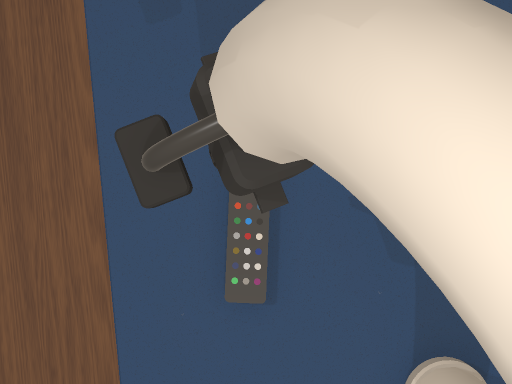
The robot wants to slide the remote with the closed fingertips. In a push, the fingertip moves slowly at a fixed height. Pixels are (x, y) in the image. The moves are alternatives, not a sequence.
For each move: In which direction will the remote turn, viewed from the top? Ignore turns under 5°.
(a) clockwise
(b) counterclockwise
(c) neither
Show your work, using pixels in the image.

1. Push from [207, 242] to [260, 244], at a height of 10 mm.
Center of mass: [248, 224]
Looking along the push, its line passes 20 mm right of the center of mass.
Pushing on the right turns it counterclockwise.
Answer: b

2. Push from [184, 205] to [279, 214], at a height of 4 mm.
Center of mass: [248, 224]
Looking along the push, its line passes 14 mm left of the center of mass.
Pushing on the left turns it clockwise.
Answer: a

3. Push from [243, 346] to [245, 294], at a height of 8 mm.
Center of mass: [248, 224]
The line of the push goes through the center of mass.
That leaves almost no lever to turn it.
Answer: c

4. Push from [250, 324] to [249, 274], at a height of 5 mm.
Center of mass: [248, 224]
Looking along the push, its line passes 1 mm left of the center of mass.
That leaves almost no lever to turn it.
Answer: c

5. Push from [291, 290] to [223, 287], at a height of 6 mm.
Center of mass: [248, 224]
Looking along the push, its line passes 69 mm left of the center of mass.
Pushing on the left turns it clockwise.
Answer: a

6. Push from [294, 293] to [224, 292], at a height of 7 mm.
Center of mass: [248, 224]
Looking along the push, its line passes 73 mm left of the center of mass.
Pushing on the left turns it clockwise.
Answer: a

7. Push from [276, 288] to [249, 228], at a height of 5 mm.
Center of mass: [248, 224]
Looking along the push, its line passes 1 mm left of the center of mass.
The fingertip meets that side 63° from head-on, so it slides along it, and the force ends up left of the center of mass.
That turns it clockwise.
Answer: a
